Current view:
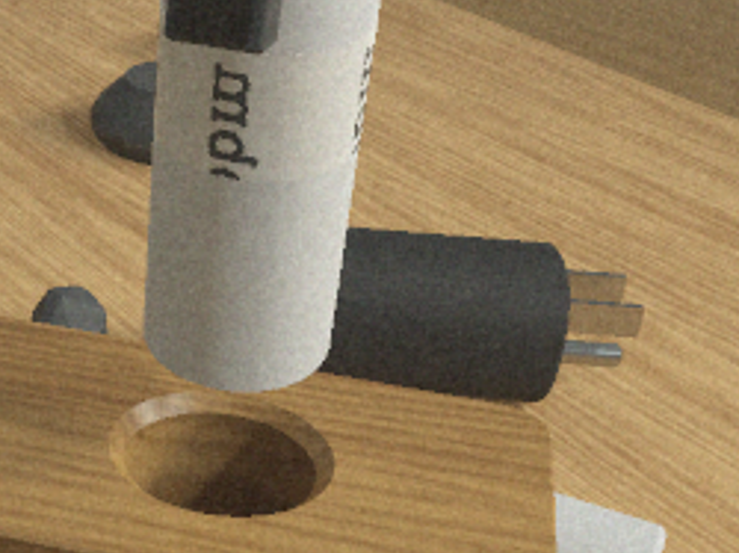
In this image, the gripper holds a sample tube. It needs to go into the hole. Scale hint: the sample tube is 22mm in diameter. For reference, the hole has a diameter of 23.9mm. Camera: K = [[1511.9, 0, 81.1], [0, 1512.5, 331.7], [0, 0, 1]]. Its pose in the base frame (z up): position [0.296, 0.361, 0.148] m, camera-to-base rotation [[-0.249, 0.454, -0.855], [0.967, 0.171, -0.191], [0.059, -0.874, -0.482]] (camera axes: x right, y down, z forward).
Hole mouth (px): [221, 450]
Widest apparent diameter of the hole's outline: 195 px
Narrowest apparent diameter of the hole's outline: 105 px
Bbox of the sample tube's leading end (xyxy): [152, 291, 318, 392]
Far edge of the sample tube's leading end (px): [241, 291]
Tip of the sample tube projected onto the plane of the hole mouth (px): [222, 445]
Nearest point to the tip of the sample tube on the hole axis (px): [234, 344]
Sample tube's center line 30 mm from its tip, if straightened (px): [265, 100]

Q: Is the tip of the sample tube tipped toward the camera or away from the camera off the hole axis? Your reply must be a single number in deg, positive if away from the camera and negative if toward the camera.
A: 9

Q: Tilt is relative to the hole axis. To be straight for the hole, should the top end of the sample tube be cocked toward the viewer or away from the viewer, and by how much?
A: Away from the viewer, 9°

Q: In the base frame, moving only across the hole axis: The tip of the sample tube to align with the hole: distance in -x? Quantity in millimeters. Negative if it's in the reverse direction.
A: -1

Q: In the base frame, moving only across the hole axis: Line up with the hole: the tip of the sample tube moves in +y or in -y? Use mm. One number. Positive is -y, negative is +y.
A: 0

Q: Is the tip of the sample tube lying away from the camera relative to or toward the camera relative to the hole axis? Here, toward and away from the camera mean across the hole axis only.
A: Away

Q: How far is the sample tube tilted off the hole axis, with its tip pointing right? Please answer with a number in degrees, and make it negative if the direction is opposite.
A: 1

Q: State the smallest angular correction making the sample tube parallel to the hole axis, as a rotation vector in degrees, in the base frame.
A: [0, -9, 0]
